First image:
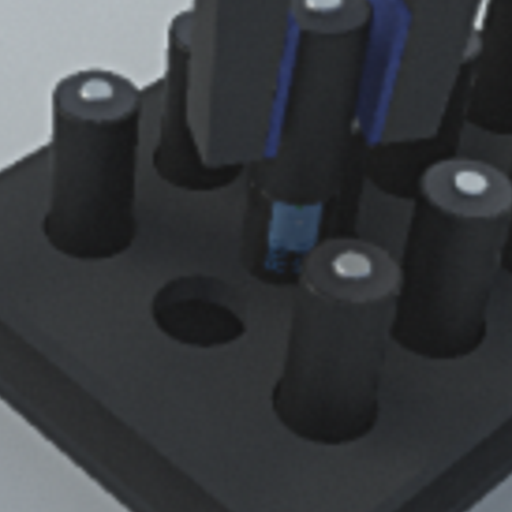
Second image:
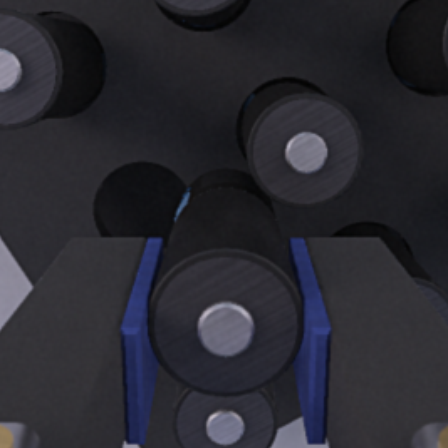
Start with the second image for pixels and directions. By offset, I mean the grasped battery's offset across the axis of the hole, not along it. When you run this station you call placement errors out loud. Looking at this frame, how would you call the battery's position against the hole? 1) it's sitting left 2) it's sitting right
2

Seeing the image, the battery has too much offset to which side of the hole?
The right

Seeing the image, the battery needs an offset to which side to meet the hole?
The left

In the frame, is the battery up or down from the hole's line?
It's up from the line in the frame.

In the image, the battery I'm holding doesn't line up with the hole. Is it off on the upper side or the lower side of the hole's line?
upper

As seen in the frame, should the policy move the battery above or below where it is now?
Below
